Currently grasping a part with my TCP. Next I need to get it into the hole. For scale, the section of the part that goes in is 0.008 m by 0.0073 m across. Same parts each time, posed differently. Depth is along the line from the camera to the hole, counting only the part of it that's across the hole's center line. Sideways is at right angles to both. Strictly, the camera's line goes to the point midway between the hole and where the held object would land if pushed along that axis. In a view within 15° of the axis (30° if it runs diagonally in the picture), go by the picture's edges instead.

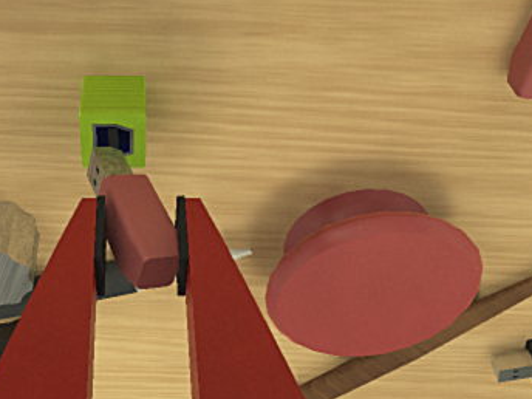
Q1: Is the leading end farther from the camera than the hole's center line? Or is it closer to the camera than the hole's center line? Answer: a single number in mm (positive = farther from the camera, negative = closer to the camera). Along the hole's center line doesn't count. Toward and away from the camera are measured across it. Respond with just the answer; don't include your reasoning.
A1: 1
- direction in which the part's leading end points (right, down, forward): [-0.33, -0.68, 0.66]

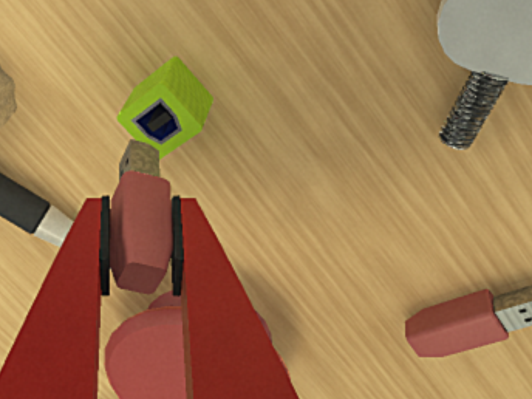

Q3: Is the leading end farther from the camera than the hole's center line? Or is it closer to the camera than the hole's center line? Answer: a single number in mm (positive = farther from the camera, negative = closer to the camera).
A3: 2
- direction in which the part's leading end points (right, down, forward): [0.00, -0.75, 0.66]

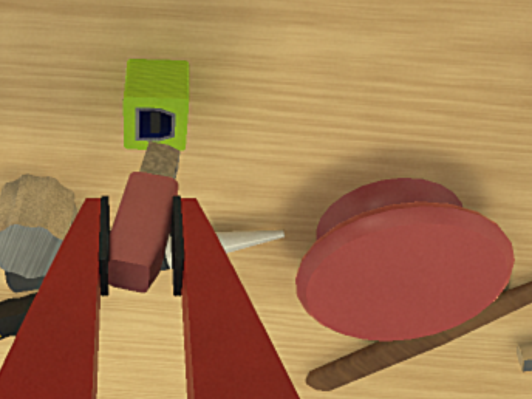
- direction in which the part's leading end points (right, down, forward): [0.22, -0.73, 0.65]

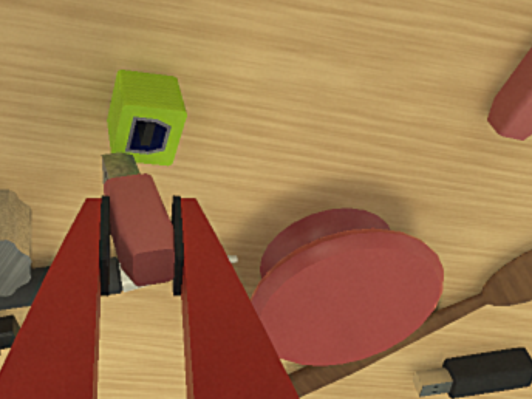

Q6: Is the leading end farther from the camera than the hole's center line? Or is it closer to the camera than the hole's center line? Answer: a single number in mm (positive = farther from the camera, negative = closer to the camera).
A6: 2
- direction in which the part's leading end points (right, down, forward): [-0.21, -0.62, 0.76]

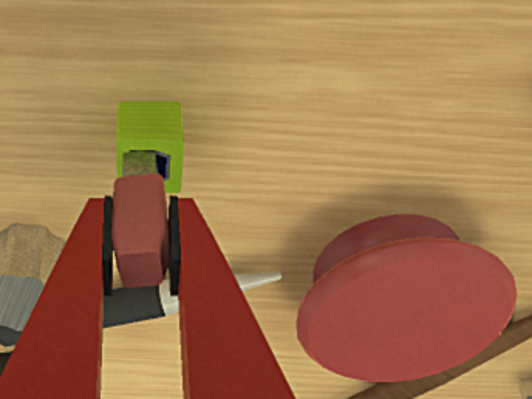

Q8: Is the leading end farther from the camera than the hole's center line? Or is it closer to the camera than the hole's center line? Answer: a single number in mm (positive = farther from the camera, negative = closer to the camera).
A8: -1
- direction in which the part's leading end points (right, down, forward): [0.01, -0.64, 0.77]

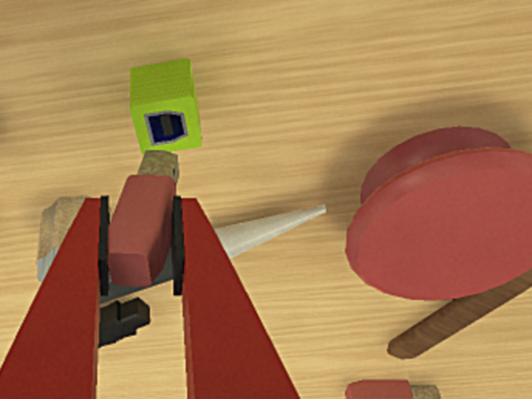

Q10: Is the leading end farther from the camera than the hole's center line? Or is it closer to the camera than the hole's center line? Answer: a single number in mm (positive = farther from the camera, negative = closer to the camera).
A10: 1
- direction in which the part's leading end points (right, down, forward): [0.22, -0.65, 0.73]

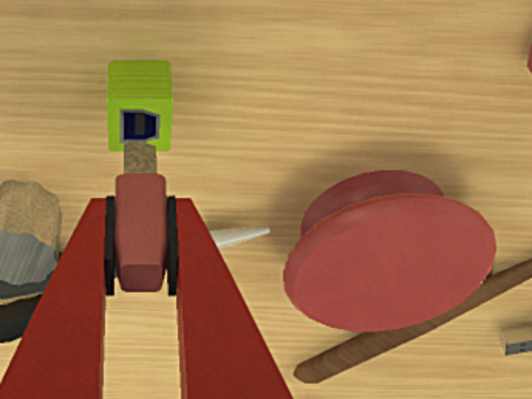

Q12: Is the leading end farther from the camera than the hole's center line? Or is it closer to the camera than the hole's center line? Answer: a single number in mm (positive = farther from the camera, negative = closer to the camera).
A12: 0
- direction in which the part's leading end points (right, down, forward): [0.00, -0.75, 0.66]

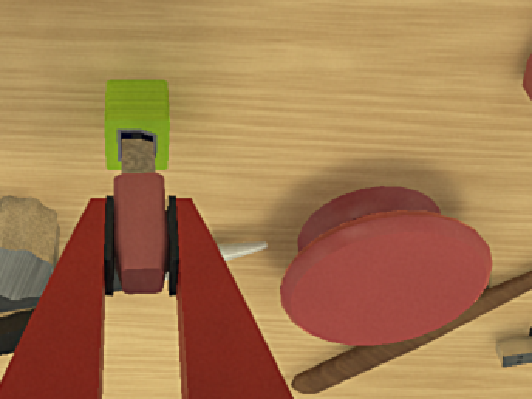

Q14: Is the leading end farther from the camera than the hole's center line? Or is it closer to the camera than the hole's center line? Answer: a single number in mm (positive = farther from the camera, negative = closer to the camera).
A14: -5
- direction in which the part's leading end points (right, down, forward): [-0.02, -0.79, 0.62]
